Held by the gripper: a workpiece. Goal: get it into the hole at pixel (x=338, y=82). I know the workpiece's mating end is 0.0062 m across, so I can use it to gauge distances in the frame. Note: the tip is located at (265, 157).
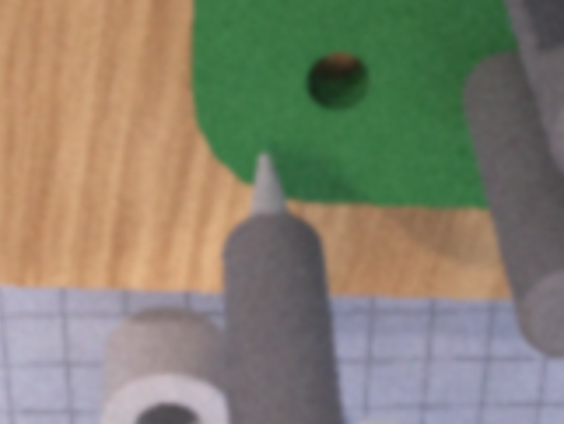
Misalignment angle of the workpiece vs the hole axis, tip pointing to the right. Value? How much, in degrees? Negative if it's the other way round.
0
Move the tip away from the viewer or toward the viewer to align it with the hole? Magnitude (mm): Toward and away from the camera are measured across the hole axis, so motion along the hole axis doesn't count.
toward, 5.0 mm
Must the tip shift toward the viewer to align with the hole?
yes
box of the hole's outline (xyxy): [306, 53, 370, 110]
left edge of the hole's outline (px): (306, 85)
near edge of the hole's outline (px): (335, 53)
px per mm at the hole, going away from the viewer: 7.8
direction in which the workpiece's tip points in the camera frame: [-0.07, -0.65, 0.76]
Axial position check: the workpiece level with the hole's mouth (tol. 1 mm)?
no
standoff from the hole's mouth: 6.3 mm
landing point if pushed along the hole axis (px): (262, 129)
